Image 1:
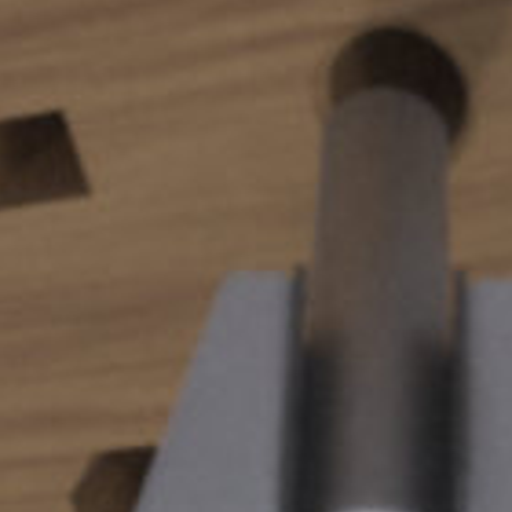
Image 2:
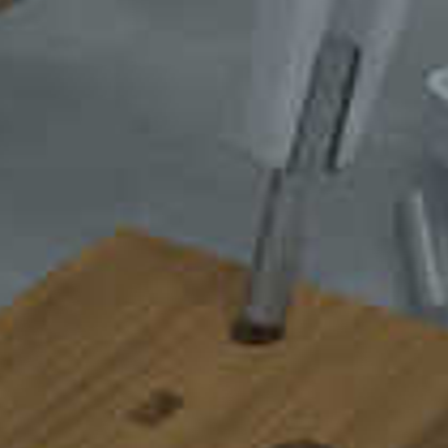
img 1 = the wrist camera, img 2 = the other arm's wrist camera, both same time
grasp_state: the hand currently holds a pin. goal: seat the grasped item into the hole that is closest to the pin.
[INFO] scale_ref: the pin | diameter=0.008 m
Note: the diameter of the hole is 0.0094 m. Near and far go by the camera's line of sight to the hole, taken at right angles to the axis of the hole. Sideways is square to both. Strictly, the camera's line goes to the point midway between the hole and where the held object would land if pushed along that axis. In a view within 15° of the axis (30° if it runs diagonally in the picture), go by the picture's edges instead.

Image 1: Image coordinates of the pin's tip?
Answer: (384, 146)
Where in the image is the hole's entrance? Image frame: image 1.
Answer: (393, 100)
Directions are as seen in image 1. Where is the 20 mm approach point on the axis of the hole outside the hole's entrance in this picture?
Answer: (283, 235)
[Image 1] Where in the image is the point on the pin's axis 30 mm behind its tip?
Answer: (376, 392)
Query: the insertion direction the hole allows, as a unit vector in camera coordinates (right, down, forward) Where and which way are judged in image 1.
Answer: [0.33, -0.48, 0.82]
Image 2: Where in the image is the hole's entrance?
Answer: (256, 328)
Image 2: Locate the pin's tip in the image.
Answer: (264, 316)
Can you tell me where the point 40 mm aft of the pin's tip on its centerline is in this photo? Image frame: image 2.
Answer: (319, 87)
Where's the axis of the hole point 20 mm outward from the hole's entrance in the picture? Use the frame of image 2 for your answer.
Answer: (251, 225)
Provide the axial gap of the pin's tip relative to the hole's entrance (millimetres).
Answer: 3 mm
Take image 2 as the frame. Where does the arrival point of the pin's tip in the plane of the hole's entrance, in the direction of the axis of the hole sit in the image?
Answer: (264, 331)
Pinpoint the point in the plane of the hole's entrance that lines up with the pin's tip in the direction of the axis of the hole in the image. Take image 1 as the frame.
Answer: (400, 126)
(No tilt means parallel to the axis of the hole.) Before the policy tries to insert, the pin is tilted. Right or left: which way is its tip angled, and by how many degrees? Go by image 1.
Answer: Left, 15 degrees
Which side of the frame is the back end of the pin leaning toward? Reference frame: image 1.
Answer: Right
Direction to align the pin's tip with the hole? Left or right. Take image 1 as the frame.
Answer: left
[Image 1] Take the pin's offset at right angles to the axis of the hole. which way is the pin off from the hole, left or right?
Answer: right
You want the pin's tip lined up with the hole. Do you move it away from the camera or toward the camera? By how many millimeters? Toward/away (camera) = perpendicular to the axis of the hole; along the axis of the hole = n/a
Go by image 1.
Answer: toward, 1 mm
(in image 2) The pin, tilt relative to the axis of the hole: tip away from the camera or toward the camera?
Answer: toward
